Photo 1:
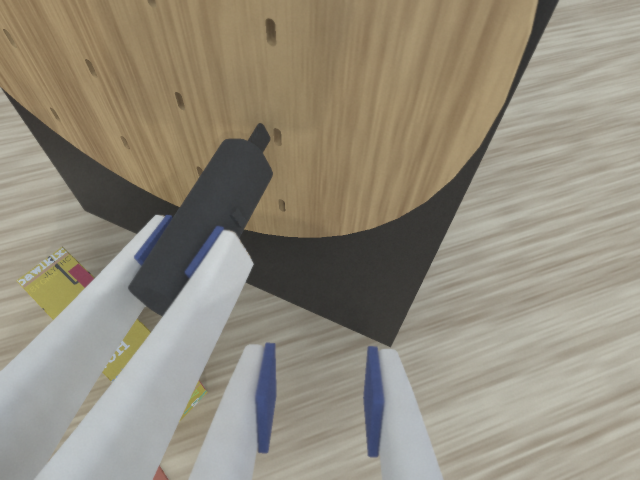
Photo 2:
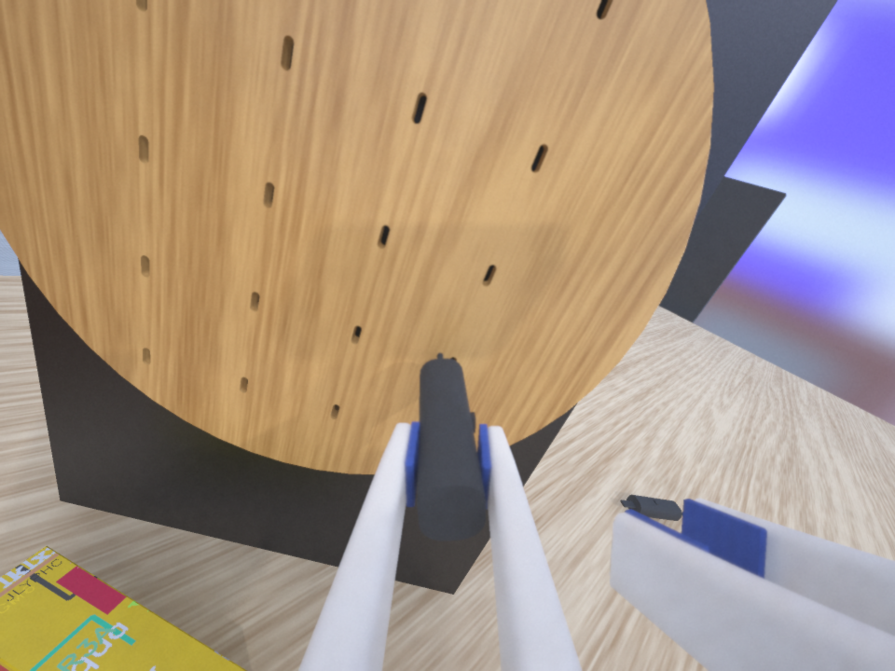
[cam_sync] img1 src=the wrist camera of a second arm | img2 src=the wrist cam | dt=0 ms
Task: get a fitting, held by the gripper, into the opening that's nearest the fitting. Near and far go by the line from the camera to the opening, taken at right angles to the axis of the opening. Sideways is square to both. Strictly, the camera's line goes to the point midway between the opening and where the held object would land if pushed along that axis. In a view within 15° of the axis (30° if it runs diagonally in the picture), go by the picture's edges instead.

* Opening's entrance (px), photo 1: [277, 137]
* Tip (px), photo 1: [264, 131]
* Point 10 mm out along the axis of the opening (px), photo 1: [263, 156]
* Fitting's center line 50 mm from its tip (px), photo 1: [196, 246]
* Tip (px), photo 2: [440, 360]
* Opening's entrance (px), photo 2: [450, 365]
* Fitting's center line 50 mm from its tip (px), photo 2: [447, 451]
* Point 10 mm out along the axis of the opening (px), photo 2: [450, 378]
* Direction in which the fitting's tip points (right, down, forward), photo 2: [-0.06, -0.46, 0.89]
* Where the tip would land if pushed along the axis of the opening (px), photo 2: [440, 360]
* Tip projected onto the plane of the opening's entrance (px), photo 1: [264, 131]

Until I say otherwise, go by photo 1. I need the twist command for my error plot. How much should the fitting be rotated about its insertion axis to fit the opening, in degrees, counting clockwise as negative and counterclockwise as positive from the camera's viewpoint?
-21°

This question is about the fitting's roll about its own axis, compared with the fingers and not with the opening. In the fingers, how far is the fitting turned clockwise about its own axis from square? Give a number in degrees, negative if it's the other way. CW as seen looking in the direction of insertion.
-3

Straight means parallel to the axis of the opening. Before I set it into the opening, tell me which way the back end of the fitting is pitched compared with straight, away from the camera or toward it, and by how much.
Toward the camera by 3°

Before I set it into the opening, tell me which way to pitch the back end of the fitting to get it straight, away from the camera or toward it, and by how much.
Away from the camera by 3°
